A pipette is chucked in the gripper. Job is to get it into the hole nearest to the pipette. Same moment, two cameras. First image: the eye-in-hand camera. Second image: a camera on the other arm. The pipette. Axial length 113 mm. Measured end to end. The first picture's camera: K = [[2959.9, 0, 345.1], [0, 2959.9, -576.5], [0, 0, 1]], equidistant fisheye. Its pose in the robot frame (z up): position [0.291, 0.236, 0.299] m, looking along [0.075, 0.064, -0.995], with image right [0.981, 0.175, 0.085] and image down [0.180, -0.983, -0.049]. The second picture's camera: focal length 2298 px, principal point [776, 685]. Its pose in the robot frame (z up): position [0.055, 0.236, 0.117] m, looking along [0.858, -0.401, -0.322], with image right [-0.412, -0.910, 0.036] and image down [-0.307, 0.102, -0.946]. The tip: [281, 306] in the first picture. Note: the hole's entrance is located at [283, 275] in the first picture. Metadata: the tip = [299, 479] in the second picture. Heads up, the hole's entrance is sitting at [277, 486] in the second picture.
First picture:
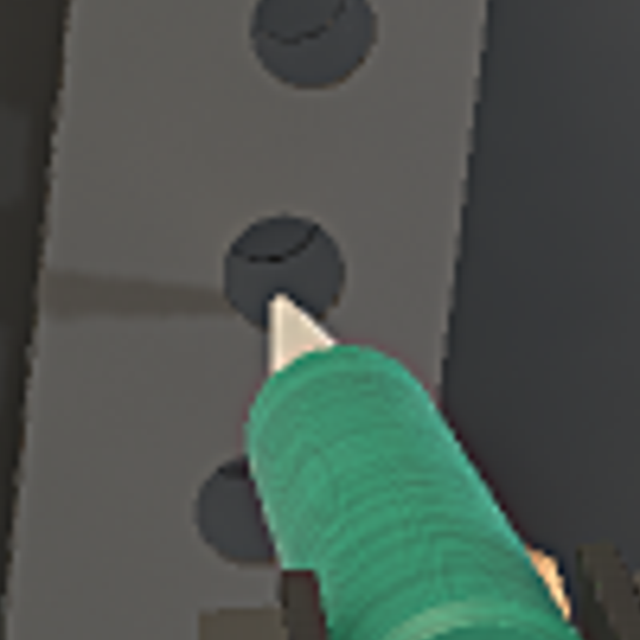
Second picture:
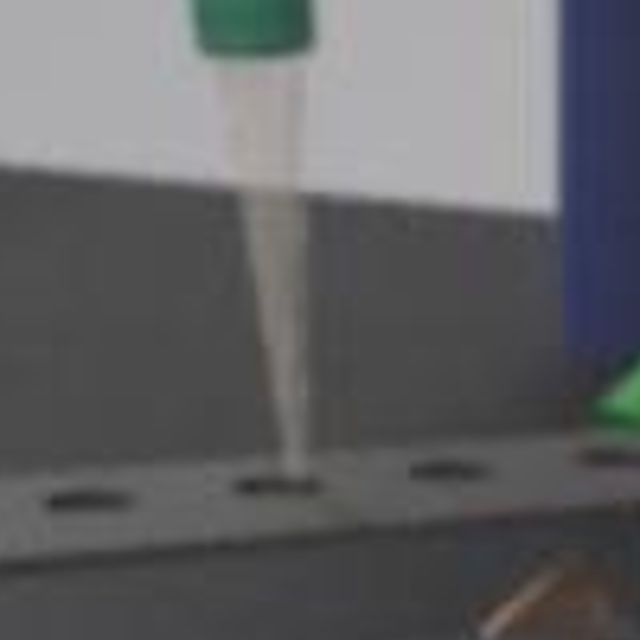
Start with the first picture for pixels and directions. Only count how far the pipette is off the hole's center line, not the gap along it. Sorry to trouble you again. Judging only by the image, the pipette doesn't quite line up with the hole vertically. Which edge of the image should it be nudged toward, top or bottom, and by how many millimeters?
Top, 3 mm

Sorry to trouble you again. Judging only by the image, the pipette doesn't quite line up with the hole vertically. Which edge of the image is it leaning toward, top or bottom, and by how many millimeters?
Bottom, 3 mm

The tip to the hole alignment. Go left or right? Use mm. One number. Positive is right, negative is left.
0

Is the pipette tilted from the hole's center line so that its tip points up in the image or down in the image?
Down

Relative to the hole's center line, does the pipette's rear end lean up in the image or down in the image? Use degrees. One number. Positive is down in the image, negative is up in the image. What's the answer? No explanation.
-3

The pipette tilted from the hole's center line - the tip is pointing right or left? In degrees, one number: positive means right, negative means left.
-1
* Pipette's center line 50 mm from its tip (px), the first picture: [342, 440]
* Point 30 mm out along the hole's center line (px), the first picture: [309, 367]
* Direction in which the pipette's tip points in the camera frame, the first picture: [-0.11, 0.11, 0.99]
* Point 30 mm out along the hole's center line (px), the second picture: [268, 227]
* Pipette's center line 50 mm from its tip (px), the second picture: [256, 39]
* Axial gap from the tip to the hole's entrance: 1 mm
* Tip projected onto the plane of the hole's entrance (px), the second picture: [299, 484]
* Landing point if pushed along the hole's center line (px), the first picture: [281, 305]
